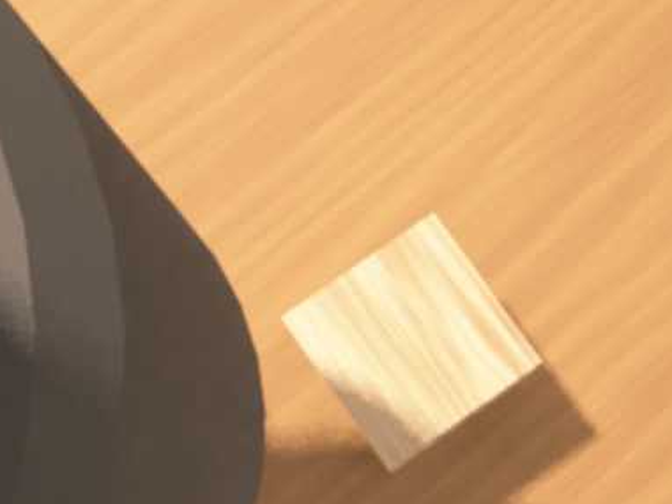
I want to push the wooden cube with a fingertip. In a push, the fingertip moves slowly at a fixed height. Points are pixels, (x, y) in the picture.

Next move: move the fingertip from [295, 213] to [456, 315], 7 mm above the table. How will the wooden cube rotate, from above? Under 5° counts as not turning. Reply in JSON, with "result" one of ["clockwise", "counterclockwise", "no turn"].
{"result": "clockwise"}
